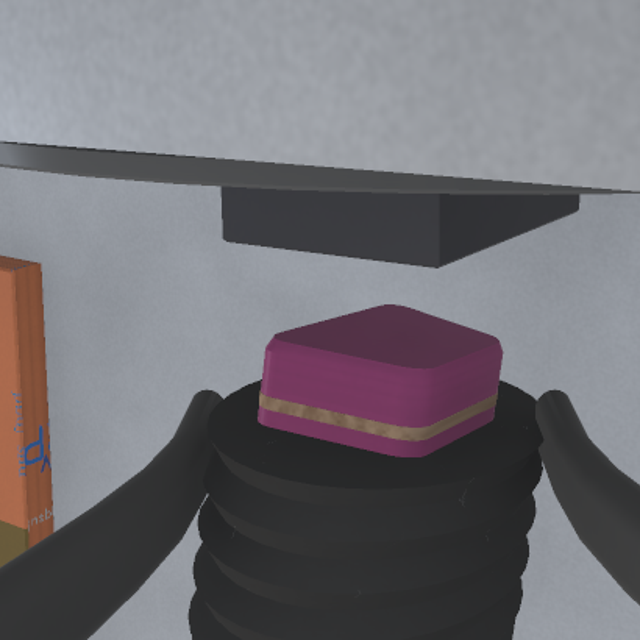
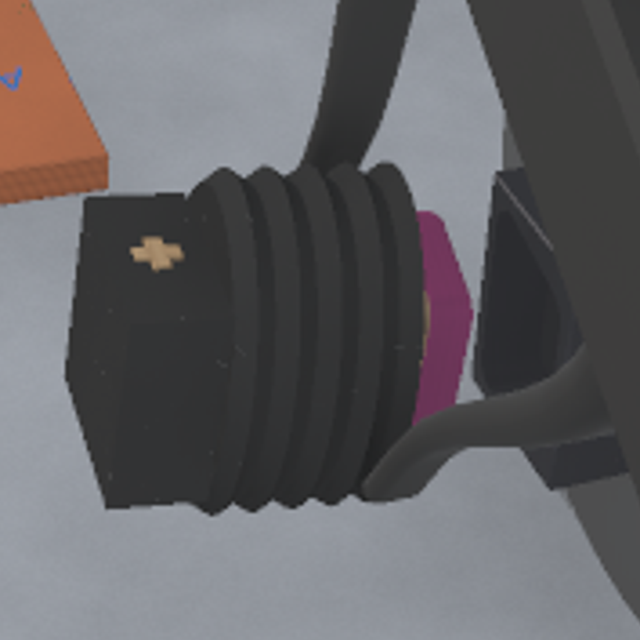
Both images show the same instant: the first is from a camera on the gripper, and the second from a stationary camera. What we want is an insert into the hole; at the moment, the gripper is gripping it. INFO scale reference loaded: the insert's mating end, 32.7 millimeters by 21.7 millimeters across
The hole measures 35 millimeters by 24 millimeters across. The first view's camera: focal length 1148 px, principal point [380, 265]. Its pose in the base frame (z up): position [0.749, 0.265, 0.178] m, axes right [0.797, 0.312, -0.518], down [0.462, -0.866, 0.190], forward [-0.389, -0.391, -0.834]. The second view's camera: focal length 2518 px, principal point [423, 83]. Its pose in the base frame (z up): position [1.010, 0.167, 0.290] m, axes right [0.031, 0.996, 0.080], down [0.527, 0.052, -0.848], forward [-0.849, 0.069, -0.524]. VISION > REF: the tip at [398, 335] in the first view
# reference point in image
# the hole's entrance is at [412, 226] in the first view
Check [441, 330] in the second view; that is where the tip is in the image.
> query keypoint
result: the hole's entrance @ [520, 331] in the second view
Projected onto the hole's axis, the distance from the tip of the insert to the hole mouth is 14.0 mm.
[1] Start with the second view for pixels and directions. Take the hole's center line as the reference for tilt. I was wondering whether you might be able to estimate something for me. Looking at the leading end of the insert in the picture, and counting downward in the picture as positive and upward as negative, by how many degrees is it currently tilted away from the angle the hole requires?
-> +7°
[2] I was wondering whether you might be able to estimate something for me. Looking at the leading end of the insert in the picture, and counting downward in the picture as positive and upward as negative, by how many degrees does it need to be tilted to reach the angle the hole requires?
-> -7°
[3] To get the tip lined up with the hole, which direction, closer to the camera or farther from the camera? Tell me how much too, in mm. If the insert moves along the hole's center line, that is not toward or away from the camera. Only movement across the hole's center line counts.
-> farther, 2.2 mm
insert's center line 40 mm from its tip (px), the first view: [362, 614]
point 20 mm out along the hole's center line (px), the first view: [412, 372]
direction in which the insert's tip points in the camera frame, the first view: [0.12, -0.97, -0.19]
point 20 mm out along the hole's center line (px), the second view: [404, 355]
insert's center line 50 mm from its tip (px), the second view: [126, 349]
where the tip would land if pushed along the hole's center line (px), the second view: [522, 313]
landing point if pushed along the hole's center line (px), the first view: [398, 230]
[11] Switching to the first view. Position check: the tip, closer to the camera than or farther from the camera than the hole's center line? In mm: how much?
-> closer, 2.9 mm
